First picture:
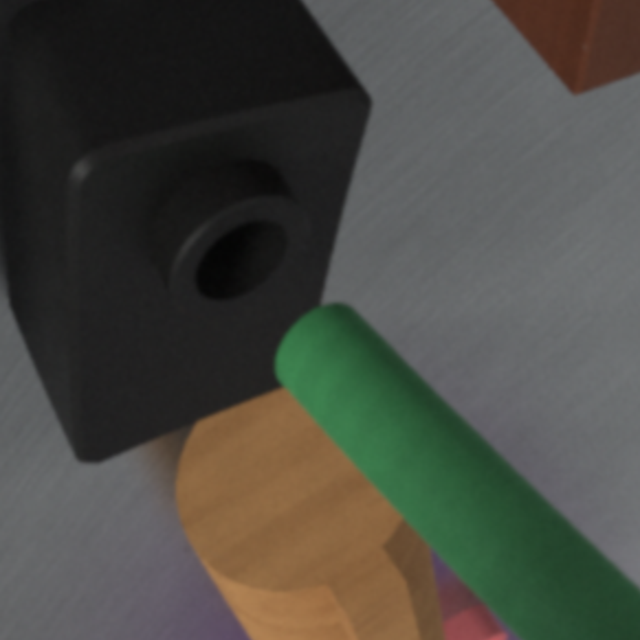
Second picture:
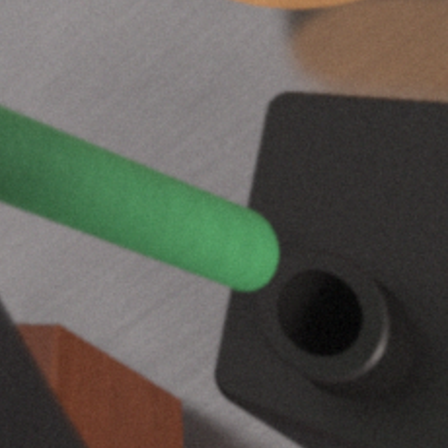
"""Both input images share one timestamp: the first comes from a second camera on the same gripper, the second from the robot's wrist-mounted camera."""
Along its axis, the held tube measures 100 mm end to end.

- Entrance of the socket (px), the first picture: [241, 261]
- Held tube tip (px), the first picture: [318, 346]
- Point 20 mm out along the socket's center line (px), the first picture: [328, 404]
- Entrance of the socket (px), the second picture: [318, 312]
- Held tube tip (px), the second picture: [240, 248]
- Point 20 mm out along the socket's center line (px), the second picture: [224, 244]
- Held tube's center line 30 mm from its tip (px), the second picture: [68, 180]
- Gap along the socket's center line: 12 mm
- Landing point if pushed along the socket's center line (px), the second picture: [292, 286]
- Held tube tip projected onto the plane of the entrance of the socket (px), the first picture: [269, 267]

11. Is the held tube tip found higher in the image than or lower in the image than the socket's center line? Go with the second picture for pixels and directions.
Higher

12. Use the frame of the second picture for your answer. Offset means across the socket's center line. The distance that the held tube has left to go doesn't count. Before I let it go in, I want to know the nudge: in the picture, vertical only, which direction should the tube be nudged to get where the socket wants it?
Down

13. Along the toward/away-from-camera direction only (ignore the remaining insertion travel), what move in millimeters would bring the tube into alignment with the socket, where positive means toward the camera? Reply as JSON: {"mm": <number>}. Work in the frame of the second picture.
{"mm": 4}

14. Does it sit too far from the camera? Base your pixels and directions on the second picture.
Yes.

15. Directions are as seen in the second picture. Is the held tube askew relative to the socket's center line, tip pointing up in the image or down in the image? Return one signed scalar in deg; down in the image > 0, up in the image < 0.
-11

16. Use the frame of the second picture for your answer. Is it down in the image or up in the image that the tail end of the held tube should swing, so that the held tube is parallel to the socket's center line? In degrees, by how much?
Up, 11°

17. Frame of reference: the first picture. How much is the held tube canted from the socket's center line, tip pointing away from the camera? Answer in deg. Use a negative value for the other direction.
7

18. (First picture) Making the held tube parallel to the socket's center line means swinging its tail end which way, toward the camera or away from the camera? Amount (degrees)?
Away, 7°

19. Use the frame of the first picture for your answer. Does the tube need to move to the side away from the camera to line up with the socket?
No

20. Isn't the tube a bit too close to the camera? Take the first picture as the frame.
No
